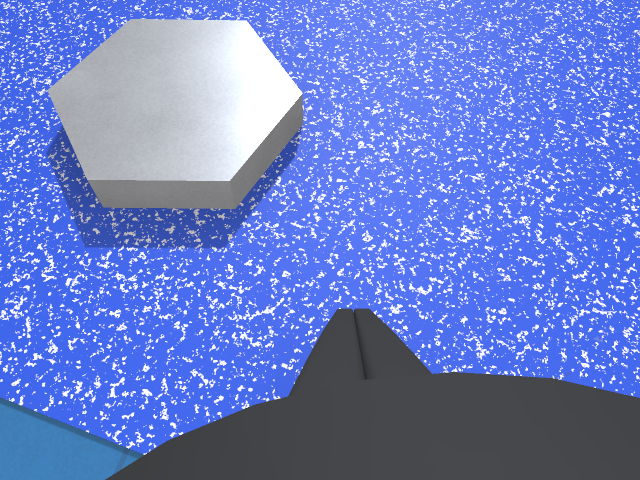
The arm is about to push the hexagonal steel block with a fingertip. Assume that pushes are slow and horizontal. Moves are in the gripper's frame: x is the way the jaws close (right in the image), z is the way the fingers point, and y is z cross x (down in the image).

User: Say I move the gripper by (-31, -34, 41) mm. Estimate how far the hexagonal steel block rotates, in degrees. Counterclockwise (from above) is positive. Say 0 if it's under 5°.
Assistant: 0

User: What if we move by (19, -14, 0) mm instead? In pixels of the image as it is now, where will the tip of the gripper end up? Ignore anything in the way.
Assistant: (440, 274)

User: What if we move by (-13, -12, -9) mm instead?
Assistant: (294, 303)

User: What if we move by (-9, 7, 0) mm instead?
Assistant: (314, 361)
